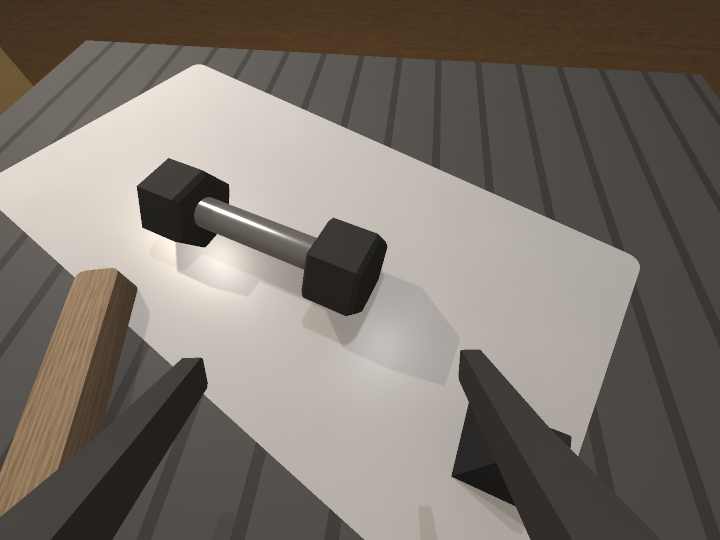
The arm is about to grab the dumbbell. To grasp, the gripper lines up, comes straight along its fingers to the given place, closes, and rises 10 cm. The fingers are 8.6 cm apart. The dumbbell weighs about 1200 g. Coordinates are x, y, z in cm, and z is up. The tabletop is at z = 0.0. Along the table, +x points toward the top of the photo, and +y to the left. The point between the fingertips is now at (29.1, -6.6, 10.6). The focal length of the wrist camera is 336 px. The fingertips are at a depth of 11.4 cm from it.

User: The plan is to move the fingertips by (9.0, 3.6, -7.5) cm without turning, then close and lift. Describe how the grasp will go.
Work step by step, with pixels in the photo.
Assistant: Open fingertips: (230, 265) and (358, 262)
Their height above the table: 3.1 cm
Way in: a finger hits the dumbbell at (359, 274).
Answer: A finger hits the dumbbell on the way in.
